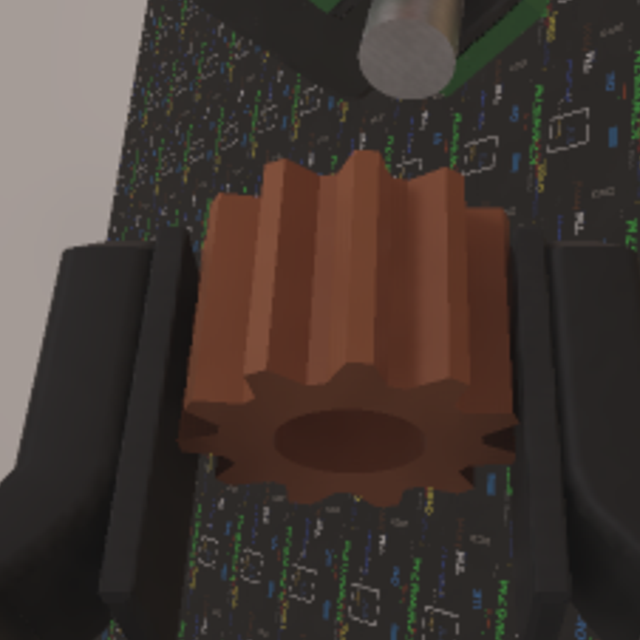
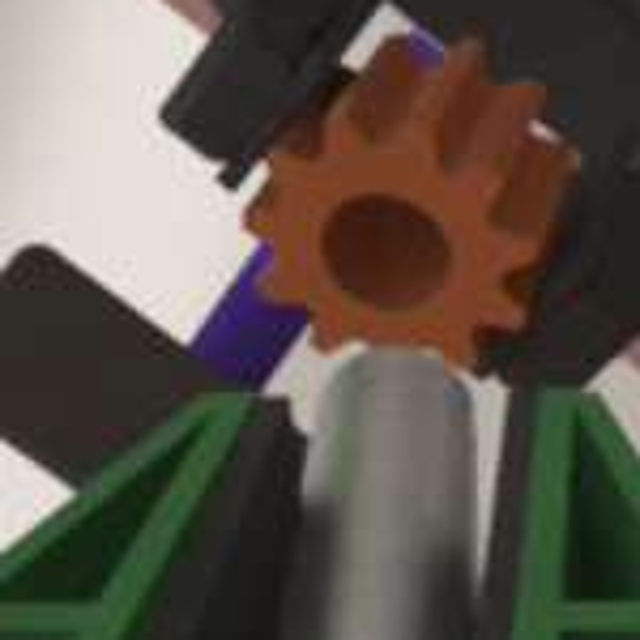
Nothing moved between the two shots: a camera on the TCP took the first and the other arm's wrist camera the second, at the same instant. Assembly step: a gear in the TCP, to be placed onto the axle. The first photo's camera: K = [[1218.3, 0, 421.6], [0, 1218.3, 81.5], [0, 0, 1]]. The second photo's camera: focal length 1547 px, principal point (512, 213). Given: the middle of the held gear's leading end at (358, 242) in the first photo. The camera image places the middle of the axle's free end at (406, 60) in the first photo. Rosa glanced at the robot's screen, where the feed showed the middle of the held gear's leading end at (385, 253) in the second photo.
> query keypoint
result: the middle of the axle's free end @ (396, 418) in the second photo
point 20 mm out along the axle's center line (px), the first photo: (380, 187)
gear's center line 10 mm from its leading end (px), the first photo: (353, 358)
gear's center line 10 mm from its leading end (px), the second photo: (419, 193)
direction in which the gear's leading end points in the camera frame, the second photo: [-0.21, 0.49, -0.85]
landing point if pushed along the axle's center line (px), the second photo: (366, 442)
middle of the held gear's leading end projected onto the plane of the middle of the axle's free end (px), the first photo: (402, 39)
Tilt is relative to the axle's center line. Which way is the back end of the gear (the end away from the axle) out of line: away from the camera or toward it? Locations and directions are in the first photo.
Away from the camera
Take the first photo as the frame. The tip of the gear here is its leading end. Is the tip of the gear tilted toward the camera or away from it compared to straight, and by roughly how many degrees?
Toward the camera, 14°
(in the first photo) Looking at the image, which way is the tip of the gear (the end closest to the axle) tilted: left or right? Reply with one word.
left
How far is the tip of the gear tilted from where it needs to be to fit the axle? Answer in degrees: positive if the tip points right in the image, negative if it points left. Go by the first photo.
-8°
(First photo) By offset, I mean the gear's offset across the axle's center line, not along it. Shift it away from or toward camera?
Away
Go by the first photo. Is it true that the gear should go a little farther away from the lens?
Yes
